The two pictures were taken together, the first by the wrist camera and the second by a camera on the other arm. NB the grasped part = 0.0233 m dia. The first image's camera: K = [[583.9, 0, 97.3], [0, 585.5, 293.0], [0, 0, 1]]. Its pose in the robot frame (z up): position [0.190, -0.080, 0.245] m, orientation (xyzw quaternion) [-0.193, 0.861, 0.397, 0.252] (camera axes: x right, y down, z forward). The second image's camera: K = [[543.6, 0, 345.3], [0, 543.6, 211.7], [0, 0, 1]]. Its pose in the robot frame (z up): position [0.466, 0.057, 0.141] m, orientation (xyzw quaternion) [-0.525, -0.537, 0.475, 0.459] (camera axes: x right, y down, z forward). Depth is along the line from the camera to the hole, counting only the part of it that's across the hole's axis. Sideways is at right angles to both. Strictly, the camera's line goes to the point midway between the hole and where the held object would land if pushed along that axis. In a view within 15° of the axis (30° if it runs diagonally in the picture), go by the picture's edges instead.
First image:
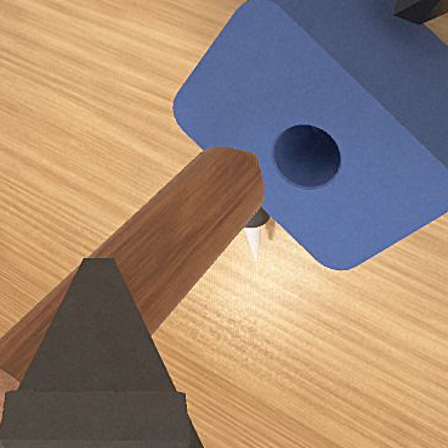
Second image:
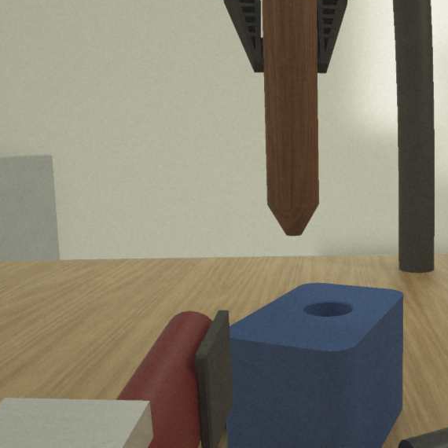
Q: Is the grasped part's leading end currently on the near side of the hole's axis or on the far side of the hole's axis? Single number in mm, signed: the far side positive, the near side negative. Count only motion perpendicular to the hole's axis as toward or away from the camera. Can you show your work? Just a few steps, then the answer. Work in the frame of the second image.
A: The second image: tip at (293, 234), hole at (327, 308)
The first image: tip at (247, 161), hole at (305, 157)
Let g be the gap along the axis, d the offset away from the second image's camera, and s the offset to the right in the second image
s ≈ -15.2 mm
In the second image it looks 33.0 mm out along the axis: 0.95 g + 0.3 d + 0.01 s = 33.0
In the first image it looks -12.0 mm across the axis (right is positive): 0.96 d + 0.29 s = -12.0
Solving: g = 37.4 mm, d = -7.9 mm
Final answer: -7.9

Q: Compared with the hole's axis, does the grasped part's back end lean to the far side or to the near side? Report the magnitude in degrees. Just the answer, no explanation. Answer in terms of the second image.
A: 0 degrees

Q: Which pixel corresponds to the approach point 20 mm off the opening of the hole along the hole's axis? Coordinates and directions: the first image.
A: (281, 185)

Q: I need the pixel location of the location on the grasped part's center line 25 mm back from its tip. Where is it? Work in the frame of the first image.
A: (207, 204)

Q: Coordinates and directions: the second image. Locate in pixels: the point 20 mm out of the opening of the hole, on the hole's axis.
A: (327, 267)

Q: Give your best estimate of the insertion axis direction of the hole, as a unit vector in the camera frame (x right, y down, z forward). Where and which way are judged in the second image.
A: [0.01, 0.99, 0.13]

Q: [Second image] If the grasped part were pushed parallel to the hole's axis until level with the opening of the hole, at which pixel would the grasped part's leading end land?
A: (295, 314)

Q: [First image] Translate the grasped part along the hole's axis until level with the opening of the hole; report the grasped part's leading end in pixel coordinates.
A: (297, 110)

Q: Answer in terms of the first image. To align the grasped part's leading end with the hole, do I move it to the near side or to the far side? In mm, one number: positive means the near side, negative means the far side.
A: -11.6

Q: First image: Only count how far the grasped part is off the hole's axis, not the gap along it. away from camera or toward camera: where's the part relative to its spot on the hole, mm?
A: toward camera, 11.6 mm
